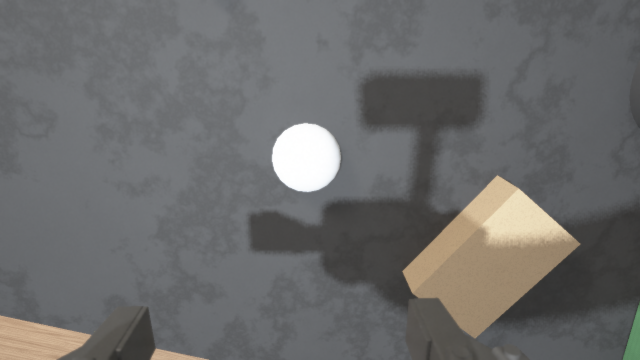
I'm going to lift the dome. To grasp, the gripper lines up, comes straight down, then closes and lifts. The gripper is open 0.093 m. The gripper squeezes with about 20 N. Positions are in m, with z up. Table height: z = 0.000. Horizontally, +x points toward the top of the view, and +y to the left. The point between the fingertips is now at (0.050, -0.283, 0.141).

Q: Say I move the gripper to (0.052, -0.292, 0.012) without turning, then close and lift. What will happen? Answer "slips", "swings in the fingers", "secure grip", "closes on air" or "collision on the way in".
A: slips
